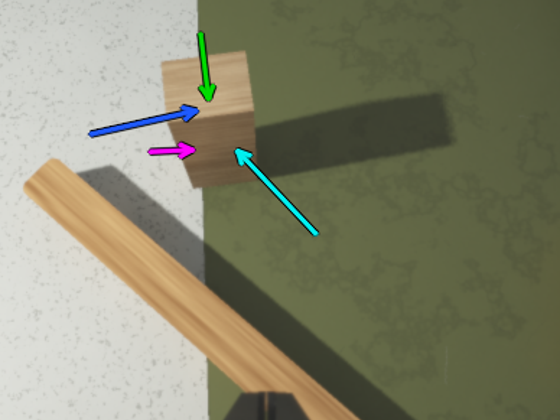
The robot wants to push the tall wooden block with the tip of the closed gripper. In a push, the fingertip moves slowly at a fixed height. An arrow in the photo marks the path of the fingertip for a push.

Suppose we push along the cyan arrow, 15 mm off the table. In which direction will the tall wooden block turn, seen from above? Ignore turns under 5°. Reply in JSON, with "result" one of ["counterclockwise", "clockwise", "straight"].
{"result": "counterclockwise"}
